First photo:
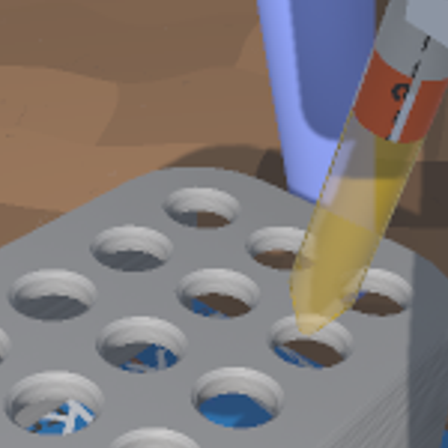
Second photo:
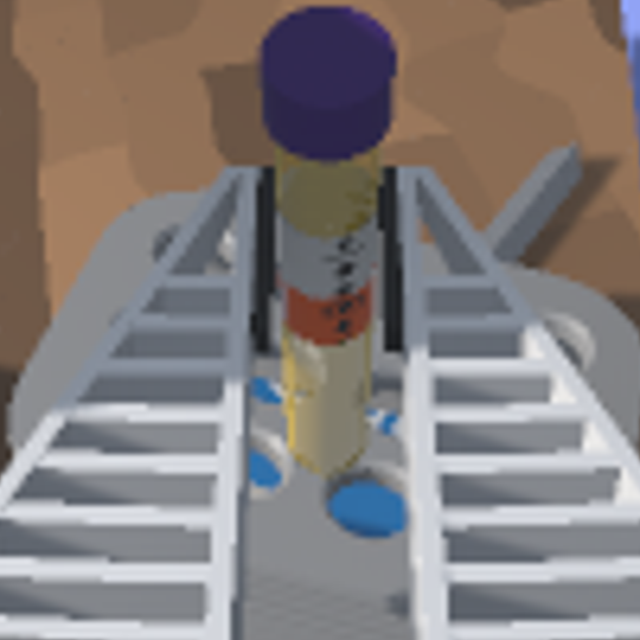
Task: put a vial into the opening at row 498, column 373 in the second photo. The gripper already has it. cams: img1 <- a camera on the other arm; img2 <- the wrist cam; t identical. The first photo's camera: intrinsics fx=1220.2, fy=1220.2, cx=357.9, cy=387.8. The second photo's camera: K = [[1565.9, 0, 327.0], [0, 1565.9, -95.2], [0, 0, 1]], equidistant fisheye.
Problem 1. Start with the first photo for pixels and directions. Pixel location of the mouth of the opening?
(310, 340)
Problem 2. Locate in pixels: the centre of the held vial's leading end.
(306, 329)
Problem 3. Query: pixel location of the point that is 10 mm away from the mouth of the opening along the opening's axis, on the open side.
(316, 293)
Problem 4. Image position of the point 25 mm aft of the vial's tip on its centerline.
(349, 220)
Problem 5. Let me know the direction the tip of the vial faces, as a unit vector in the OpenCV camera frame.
[-0.29, 0.62, 0.73]
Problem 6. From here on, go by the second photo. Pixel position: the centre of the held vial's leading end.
(327, 468)
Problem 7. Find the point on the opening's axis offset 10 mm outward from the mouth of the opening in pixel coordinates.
(382, 457)
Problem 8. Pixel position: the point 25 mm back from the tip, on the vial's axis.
(327, 386)
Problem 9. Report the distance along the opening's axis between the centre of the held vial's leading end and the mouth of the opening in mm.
8.1 mm
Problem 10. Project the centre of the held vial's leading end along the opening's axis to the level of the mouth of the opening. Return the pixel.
(321, 502)
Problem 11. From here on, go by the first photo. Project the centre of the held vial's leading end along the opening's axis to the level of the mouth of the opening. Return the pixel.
(301, 367)
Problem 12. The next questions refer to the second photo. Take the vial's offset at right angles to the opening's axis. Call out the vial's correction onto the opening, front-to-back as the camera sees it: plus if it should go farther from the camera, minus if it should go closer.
+2.5 mm
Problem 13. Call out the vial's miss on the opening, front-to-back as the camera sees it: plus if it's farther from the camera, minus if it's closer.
-2.5 mm
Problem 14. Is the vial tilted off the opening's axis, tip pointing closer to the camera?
no
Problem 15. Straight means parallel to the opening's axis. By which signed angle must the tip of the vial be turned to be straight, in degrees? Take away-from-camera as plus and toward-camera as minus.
-13°
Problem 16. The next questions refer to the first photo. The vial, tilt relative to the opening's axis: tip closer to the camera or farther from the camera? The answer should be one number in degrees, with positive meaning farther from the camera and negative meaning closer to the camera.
10
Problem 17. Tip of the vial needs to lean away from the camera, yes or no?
No
